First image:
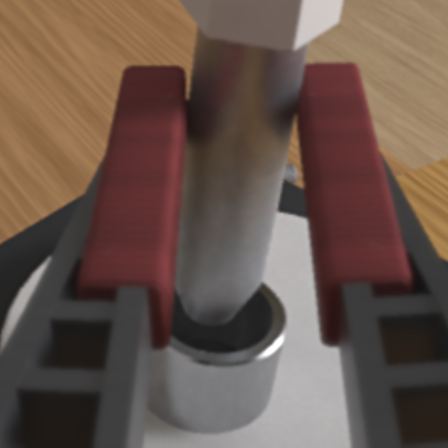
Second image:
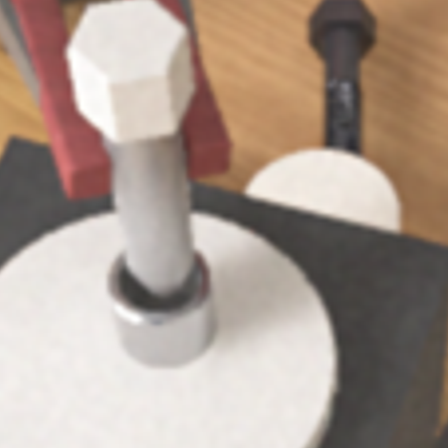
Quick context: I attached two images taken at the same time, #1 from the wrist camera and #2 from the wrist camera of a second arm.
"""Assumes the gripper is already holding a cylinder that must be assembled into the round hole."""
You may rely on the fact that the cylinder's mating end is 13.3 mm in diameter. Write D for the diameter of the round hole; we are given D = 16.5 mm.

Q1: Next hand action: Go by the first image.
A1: It's lined up and straight, so push it straight in.
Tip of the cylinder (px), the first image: (209, 307)
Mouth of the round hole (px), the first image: (215, 311)
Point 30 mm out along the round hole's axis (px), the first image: (243, 143)
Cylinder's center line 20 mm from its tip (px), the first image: (226, 200)
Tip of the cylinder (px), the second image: (164, 279)
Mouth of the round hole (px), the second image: (159, 279)
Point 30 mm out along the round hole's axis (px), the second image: (143, 173)
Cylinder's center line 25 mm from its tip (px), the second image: (151, 193)
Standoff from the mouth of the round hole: 0.2 mm
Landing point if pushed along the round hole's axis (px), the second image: (164, 280)
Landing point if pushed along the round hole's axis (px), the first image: (209, 308)
